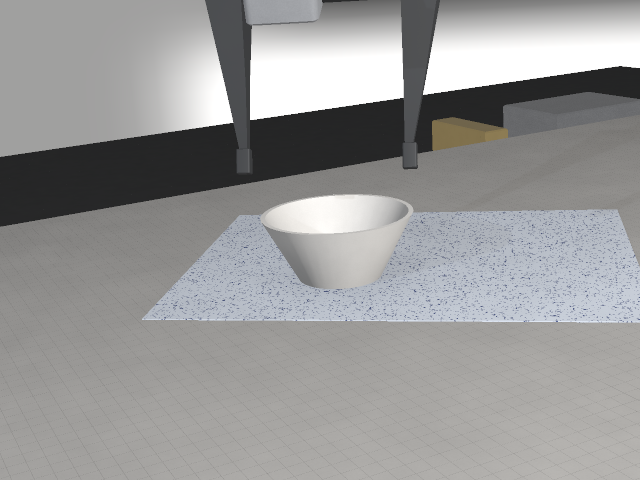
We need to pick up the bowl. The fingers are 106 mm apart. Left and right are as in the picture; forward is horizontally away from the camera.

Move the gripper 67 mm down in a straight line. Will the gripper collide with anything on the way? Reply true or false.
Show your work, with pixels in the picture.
Path of the gripper's tip: [326, 171] to [332, 263]
Height above the table: 86 mm to 19 mm
After 66 mm, a finger hits the bowl at [408, 216].
Answer: true
